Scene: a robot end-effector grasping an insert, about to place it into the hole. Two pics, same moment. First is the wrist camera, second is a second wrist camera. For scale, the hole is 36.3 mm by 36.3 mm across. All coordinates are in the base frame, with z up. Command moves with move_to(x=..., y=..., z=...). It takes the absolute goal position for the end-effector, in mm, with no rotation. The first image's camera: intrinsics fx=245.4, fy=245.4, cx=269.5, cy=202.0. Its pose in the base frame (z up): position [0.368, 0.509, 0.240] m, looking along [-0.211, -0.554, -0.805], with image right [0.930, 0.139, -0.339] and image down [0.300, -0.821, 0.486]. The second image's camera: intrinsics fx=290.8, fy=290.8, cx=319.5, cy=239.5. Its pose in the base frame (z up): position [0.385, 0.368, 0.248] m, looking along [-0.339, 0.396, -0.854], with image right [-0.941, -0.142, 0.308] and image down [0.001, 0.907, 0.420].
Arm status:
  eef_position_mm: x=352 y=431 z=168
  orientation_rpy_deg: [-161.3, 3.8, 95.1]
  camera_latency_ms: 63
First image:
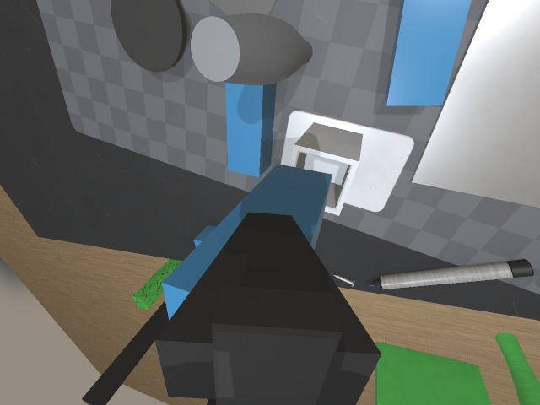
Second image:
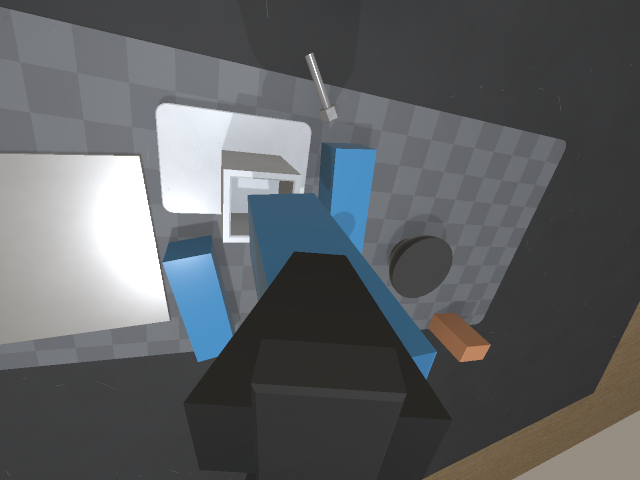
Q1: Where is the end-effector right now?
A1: x=352 y=431 z=168

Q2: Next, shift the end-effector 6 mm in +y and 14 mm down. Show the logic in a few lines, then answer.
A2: Now at x=352 y=431 z=168
Move by x=0 y=6 z=-14
x: 352 + 0 = 352
y: 431 + 6 = 437
z: 168 - 14 = 154
Final answer: move_to(x=352, y=437, z=154)

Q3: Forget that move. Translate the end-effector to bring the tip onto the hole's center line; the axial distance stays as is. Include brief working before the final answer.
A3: Now at x=352 y=431 z=168
Move by x=7 y=0 z=0
x: 352 + 7 = 359
y: 431 + 0 = 431
z: 168 + 0 = 168
Final answer: move_to(x=359, y=431, z=168)
